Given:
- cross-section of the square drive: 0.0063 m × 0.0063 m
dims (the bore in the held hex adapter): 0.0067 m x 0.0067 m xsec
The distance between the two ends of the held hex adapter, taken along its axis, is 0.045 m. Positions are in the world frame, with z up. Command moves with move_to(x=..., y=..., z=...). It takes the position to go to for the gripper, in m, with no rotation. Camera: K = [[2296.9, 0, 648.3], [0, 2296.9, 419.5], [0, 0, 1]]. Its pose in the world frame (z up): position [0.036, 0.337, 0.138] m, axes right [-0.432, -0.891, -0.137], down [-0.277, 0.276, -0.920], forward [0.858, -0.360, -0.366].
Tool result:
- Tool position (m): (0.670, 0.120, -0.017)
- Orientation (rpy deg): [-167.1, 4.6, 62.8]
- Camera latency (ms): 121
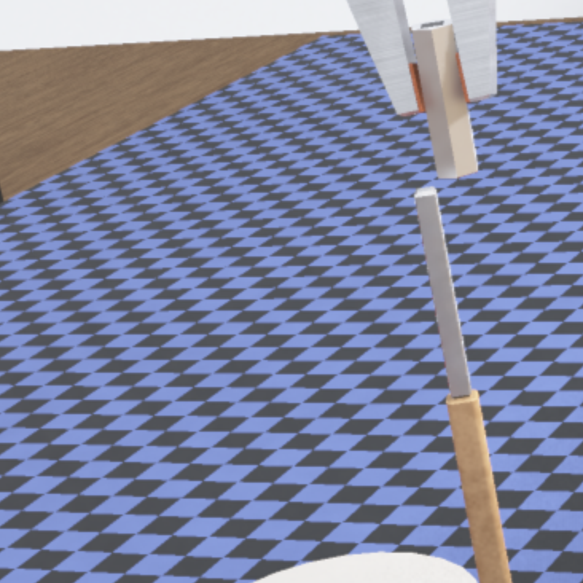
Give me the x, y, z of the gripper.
(0.670, 0.120, -0.017)
